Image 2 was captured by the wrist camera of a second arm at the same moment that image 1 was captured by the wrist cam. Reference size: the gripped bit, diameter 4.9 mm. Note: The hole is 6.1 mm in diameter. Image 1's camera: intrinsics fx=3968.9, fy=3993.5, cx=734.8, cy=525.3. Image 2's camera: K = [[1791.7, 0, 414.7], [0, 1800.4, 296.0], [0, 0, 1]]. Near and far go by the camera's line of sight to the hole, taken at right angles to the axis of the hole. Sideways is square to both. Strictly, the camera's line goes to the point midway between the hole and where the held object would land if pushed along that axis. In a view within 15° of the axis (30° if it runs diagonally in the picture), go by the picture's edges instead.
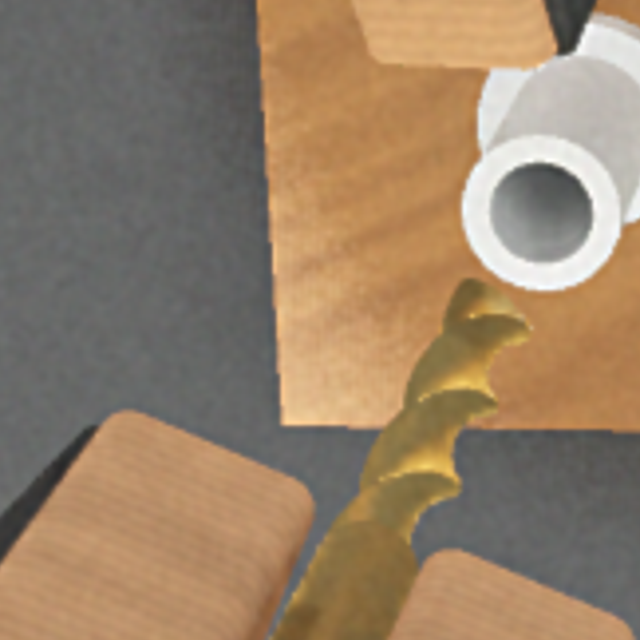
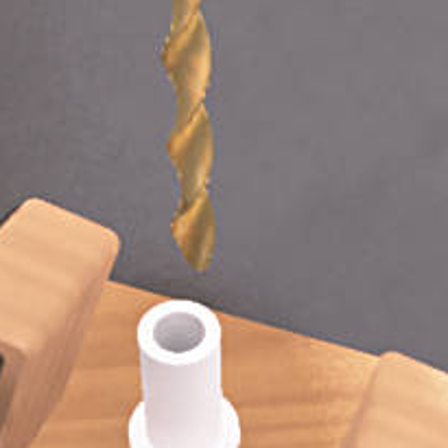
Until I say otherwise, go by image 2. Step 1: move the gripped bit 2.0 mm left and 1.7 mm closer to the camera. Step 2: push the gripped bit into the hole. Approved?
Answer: Yes. It's already straight, so go ahead.
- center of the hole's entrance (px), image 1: (541, 213)
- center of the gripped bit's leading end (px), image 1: (493, 310)
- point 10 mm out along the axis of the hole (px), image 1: (516, 264)
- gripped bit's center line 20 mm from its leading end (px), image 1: (434, 431)
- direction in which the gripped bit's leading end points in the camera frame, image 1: [0.09, -0.35, 0.93]
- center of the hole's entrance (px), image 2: (179, 332)
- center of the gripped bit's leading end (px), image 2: (194, 255)
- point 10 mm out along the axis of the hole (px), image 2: (176, 274)
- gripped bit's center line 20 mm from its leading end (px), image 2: (188, 123)
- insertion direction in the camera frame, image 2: [-0.07, 0.64, 0.76]
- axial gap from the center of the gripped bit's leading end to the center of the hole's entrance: 10.9 mm
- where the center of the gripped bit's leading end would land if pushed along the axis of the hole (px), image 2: (196, 319)
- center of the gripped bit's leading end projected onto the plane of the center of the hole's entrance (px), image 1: (522, 252)
